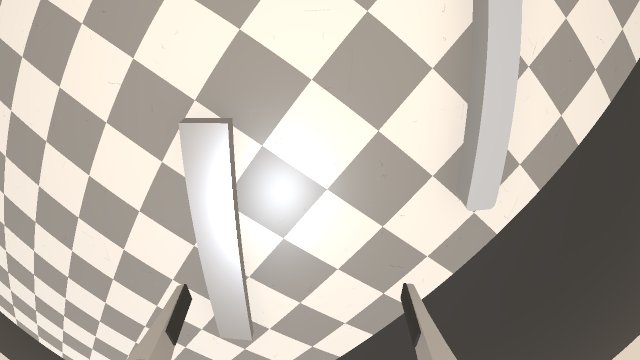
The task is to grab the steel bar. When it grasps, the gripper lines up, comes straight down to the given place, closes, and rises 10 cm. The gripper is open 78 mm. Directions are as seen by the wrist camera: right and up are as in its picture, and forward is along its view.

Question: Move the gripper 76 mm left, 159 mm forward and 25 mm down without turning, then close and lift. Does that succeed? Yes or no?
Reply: Yes
